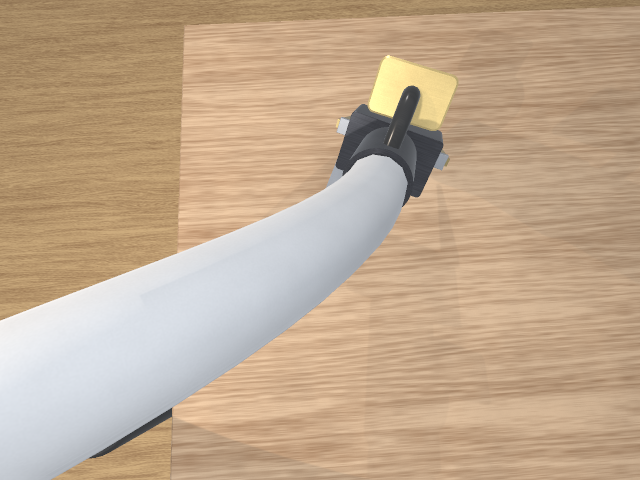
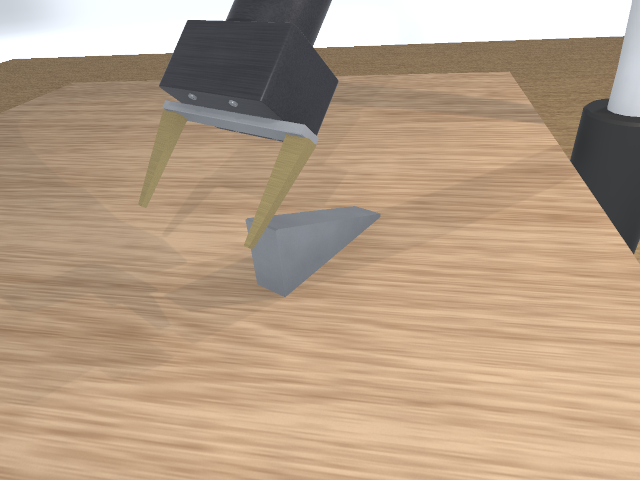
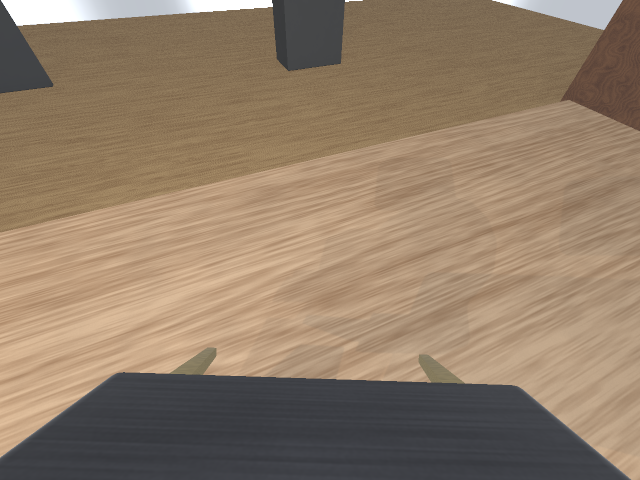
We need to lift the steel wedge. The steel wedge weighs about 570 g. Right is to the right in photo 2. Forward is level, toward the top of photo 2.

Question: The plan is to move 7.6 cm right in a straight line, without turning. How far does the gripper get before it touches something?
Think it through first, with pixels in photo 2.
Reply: Path of the gripper's tip: [190, 225] to [316, 218]
Height above the table: 4.6 cm to 4.6 cm
Nothing is in the way.
Answer: All the way
